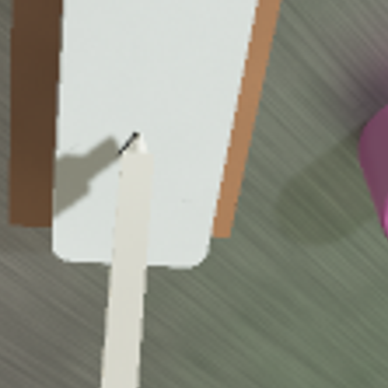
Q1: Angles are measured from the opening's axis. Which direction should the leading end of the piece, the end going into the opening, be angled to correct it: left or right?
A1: left
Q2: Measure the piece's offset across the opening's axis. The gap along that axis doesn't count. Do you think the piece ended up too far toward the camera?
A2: Yes
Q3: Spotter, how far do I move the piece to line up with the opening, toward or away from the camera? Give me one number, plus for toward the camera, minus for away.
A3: -4 mm
